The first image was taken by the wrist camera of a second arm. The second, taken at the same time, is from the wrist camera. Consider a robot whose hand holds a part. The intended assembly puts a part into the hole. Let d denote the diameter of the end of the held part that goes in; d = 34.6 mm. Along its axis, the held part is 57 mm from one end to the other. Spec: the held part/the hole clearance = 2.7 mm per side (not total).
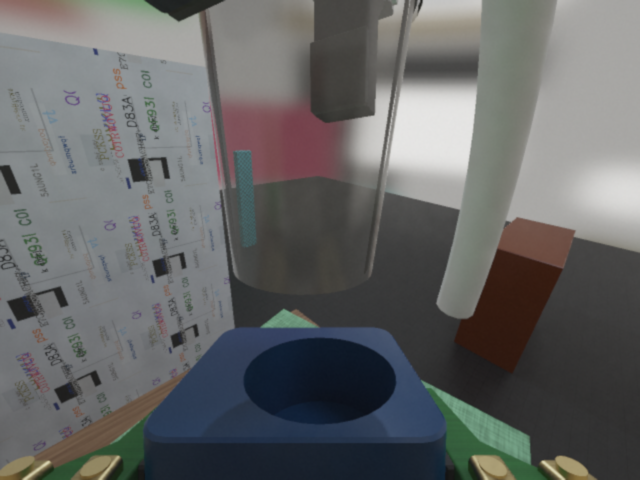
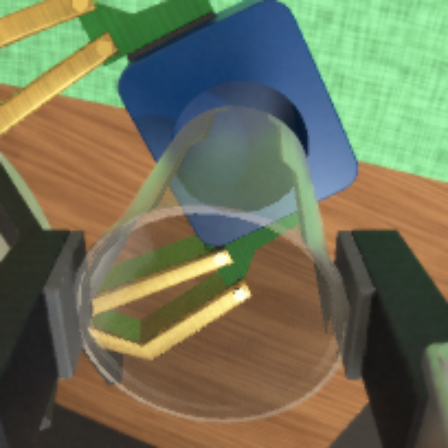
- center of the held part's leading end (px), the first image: (303, 265)
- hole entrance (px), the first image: (319, 369)
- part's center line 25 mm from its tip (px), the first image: (305, 164)
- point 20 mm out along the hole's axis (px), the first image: (319, 296)
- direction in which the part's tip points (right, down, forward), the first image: [-0.03, 0.97, 0.24]
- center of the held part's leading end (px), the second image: (236, 173)
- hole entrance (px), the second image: (240, 149)
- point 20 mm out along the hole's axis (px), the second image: (246, 172)
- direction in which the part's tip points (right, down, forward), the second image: [0.10, -0.46, 0.88]
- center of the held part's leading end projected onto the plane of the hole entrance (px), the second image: (228, 139)
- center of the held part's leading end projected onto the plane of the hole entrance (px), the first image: (304, 372)
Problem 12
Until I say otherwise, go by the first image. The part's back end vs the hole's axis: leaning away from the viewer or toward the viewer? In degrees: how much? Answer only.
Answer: 11 deg toward
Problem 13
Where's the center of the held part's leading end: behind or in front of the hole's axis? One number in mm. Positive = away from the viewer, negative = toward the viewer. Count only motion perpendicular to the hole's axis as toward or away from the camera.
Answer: -1.6
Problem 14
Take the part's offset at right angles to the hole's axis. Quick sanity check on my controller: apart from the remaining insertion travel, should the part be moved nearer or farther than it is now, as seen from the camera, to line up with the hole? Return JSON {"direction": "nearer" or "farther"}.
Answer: {"direction": "farther"}
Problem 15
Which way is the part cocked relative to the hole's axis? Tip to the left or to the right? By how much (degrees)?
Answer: 1 deg left
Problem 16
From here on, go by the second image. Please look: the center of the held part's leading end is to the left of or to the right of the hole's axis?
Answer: left
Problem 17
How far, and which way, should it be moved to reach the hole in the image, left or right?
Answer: 2.5 mm right
